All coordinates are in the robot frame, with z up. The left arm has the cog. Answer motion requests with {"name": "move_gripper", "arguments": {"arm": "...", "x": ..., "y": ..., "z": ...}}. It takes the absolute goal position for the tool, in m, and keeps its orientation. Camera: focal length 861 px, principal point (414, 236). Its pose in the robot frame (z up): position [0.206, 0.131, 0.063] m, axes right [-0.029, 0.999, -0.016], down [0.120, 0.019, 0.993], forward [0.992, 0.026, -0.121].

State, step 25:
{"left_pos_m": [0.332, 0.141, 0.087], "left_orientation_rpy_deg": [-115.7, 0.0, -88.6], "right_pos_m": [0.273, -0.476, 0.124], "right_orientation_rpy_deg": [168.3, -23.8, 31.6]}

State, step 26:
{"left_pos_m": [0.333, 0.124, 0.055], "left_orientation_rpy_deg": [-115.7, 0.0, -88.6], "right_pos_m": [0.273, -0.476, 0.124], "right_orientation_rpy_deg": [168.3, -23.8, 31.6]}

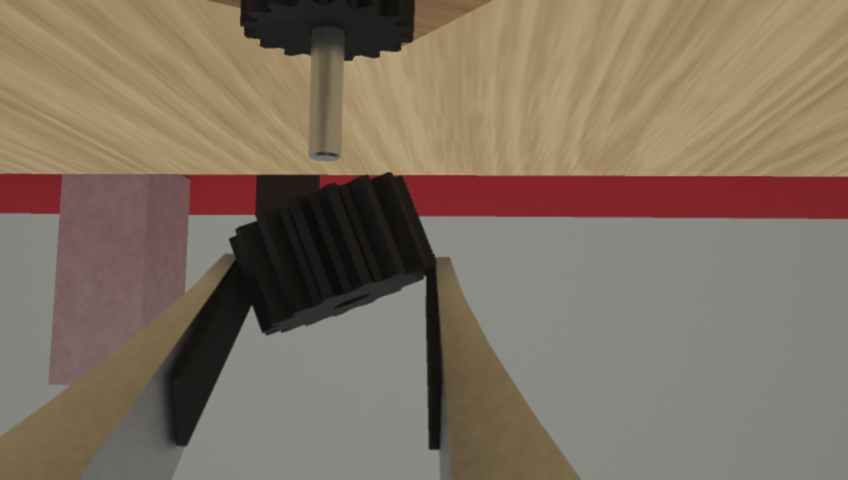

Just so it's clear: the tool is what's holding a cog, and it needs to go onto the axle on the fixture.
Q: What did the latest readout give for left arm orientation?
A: [-115.7, 0.0, -88.6]
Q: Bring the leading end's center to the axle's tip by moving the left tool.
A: {"name": "move_gripper", "arguments": {"arm": "left", "x": 0.337, "y": 0.124, "z": 0.046}}
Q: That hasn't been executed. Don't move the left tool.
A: {"name": "move_gripper", "arguments": {"arm": "left", "x": 0.333, "y": 0.124, "z": 0.055}}
